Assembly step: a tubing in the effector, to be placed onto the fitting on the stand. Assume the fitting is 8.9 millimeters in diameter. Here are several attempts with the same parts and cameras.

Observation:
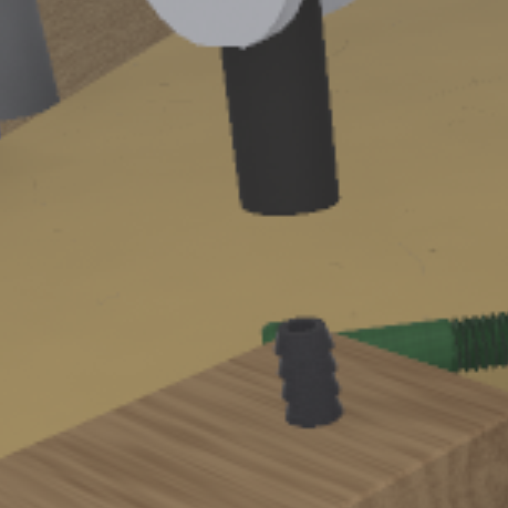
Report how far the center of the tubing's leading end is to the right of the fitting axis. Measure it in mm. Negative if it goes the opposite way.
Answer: 1
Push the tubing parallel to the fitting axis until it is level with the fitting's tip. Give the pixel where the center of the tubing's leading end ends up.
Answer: (308, 321)
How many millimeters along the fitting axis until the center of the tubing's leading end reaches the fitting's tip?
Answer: 18 mm

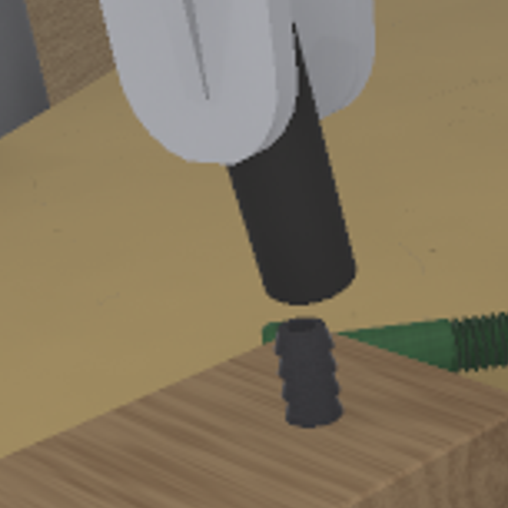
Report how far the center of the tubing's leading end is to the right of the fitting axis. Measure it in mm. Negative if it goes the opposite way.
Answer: 2
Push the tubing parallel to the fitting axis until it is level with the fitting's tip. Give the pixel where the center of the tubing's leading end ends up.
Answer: (316, 315)
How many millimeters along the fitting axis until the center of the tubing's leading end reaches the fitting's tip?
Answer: 6 mm

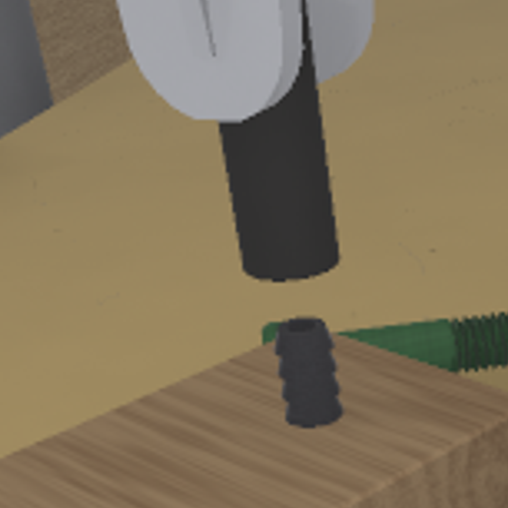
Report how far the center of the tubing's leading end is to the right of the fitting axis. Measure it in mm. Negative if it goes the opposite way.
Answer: 0
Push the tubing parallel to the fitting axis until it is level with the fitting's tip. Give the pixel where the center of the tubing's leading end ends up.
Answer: (301, 326)
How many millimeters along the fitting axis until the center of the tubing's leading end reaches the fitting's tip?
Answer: 9 mm

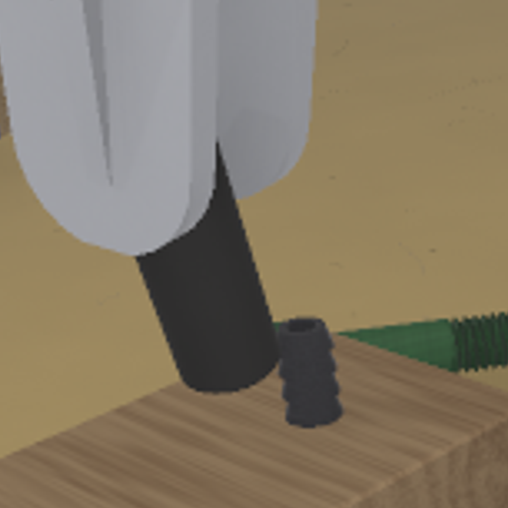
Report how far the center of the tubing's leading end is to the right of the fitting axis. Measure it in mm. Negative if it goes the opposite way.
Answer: -10
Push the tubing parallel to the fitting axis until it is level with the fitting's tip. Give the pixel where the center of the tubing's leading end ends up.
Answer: (234, 383)
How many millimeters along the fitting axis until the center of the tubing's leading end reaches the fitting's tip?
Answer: 3 mm

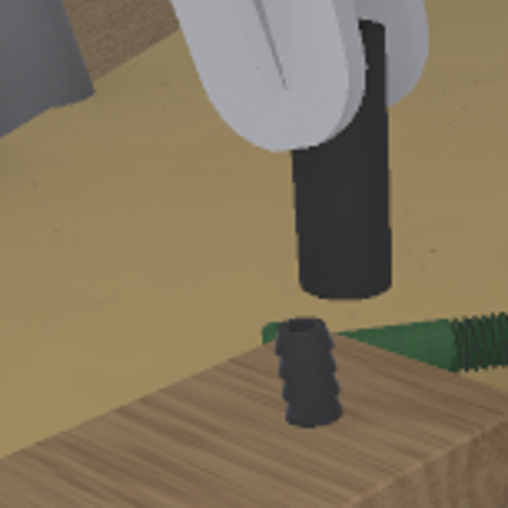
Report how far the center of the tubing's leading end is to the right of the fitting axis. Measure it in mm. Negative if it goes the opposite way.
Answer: 7
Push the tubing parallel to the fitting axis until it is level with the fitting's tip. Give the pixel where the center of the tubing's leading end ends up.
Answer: (348, 304)
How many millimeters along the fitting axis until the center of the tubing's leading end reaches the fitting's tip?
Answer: 3 mm

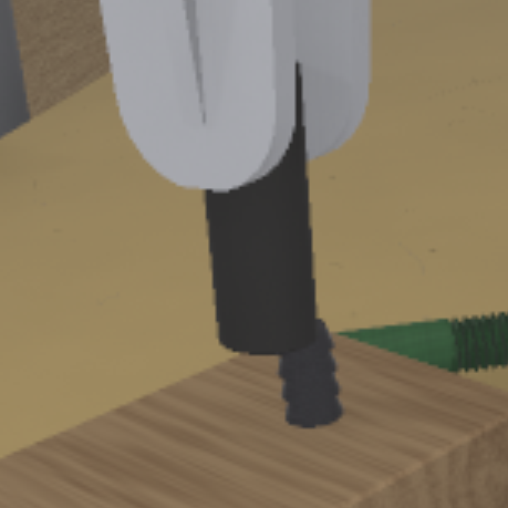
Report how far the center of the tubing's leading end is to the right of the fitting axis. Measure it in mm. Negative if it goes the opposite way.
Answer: -5
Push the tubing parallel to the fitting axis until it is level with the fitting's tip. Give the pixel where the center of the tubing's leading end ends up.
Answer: (270, 350)
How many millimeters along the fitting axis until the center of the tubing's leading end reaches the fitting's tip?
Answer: 2 mm

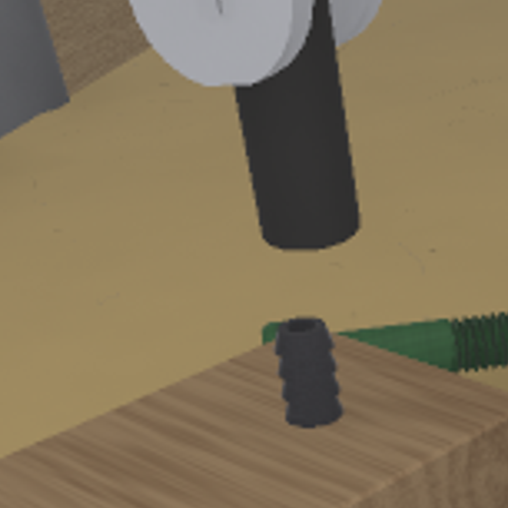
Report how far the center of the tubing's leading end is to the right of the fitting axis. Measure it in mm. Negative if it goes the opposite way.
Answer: 3
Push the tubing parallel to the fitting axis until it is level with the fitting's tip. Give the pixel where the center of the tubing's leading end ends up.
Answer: (325, 330)
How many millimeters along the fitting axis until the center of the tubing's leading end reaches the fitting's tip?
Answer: 15 mm

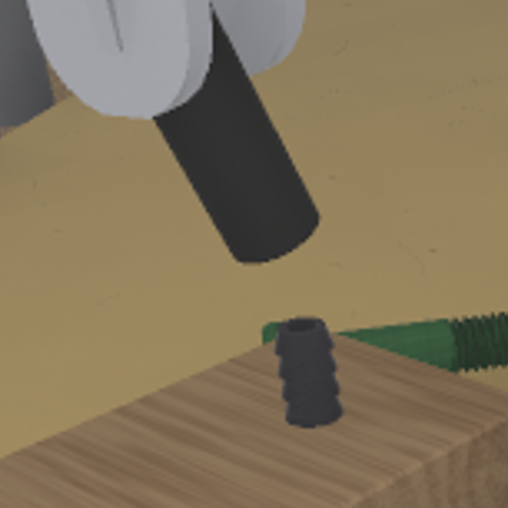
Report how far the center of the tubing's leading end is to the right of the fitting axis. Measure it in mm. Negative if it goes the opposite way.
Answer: -2
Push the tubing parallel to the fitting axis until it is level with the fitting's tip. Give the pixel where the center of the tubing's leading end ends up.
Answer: (289, 321)
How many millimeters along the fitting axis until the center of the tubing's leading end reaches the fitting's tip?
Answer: 13 mm
